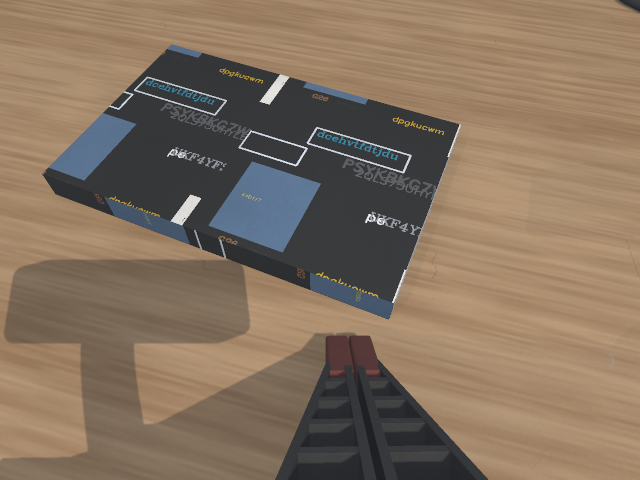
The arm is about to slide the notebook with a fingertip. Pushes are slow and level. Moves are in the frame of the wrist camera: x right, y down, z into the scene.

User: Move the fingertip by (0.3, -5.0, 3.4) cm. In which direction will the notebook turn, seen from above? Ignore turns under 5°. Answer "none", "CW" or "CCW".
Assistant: CCW

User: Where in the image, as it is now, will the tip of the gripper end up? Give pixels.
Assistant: (351, 199)

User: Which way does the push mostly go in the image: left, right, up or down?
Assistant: up

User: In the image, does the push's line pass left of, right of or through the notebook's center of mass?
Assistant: Right of it

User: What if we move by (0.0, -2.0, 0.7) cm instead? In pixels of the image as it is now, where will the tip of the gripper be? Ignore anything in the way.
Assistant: (346, 289)
